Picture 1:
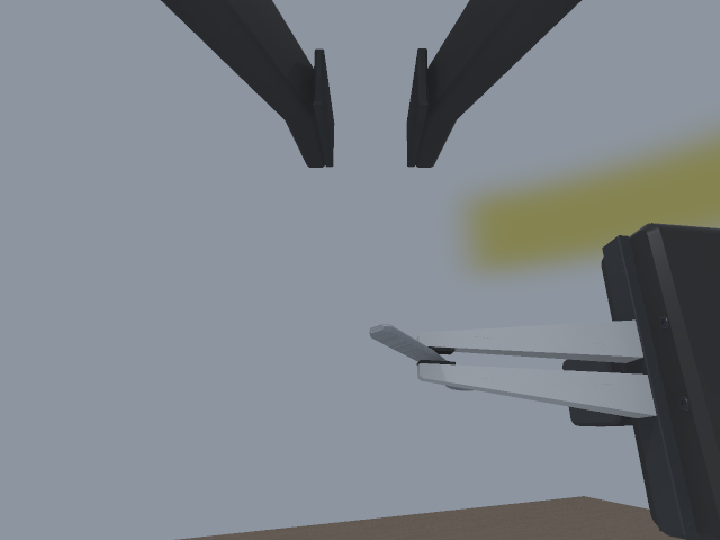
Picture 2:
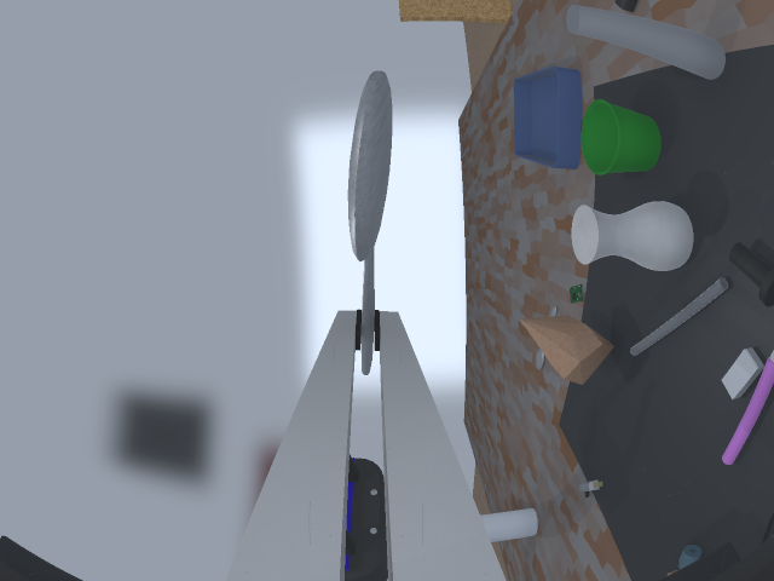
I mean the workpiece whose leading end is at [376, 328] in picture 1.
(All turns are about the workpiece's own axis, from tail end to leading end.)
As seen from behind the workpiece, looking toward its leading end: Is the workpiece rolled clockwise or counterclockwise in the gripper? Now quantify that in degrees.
Clockwise, 10°
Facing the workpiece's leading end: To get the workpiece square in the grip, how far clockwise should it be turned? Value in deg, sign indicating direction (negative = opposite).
10
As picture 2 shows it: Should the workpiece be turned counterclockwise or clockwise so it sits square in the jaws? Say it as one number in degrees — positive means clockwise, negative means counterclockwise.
-10
